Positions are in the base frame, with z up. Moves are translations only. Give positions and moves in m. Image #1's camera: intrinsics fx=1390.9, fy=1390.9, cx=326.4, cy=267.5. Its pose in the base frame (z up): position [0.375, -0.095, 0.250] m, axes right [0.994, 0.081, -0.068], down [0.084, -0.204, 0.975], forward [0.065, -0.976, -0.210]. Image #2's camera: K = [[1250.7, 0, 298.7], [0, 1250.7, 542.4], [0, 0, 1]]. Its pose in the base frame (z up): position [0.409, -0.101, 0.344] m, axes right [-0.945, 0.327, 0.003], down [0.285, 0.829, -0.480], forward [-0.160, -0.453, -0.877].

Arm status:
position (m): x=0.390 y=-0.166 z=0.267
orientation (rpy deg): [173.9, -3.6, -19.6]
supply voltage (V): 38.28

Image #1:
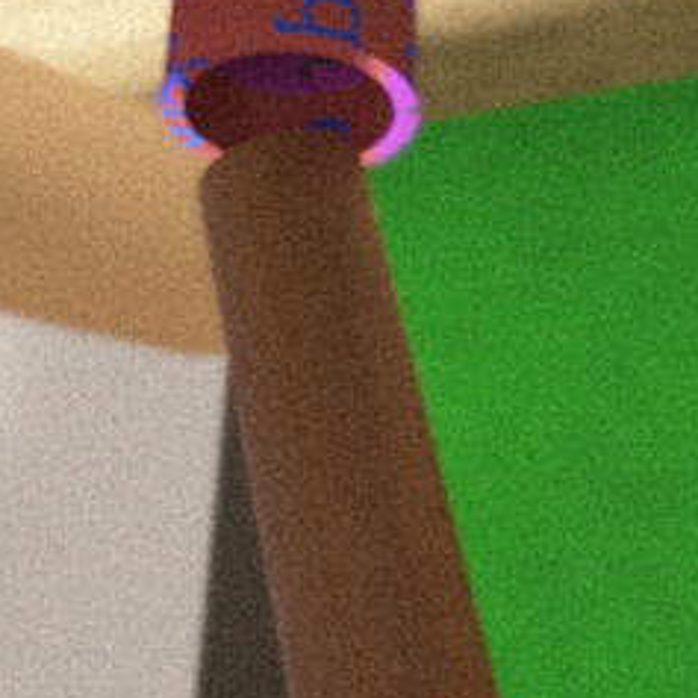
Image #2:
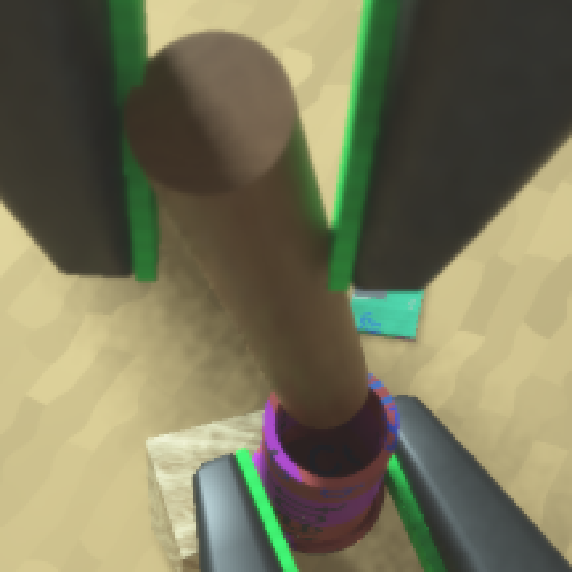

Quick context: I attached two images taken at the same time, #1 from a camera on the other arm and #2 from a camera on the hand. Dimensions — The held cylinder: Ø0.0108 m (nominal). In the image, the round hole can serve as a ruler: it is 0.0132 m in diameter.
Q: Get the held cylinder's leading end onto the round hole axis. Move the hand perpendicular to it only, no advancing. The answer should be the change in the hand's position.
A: x=0.000 y=0.004 z=-0.001
